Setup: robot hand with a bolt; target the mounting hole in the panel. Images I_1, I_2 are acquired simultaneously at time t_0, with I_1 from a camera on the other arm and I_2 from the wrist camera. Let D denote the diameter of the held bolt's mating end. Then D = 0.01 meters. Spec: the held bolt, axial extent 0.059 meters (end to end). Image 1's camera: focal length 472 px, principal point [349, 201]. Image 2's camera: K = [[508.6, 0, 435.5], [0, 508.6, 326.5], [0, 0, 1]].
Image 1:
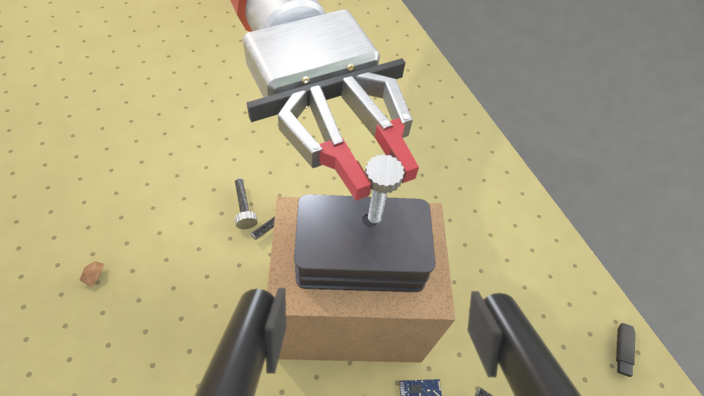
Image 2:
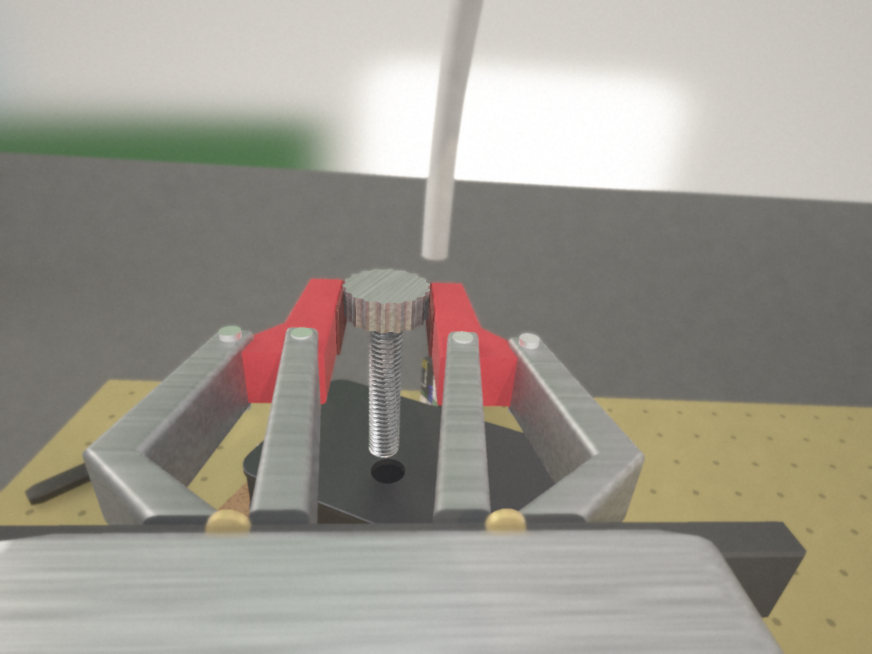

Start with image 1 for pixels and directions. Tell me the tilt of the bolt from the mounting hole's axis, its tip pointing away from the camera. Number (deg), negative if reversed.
0
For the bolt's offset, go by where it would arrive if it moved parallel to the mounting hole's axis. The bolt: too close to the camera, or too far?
Too close
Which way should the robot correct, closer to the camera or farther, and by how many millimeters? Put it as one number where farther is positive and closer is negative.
+1.3 mm
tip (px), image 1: [374, 217]
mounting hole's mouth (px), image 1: [369, 220]
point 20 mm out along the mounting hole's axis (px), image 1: [372, 206]
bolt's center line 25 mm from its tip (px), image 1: [378, 199]
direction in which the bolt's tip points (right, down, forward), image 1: [-0.06, 0.53, 0.84]
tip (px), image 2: [383, 448]
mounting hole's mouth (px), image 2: [388, 470]
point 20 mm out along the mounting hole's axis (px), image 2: [389, 423]
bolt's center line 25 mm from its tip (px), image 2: [385, 385]
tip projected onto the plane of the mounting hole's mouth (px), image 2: [383, 464]
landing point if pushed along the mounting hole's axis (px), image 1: [373, 222]
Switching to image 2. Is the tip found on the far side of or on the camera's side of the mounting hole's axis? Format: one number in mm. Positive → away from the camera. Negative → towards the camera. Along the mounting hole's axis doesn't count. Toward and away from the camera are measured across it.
2.8
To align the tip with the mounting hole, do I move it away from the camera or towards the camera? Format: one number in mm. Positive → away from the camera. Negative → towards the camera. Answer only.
-2.8
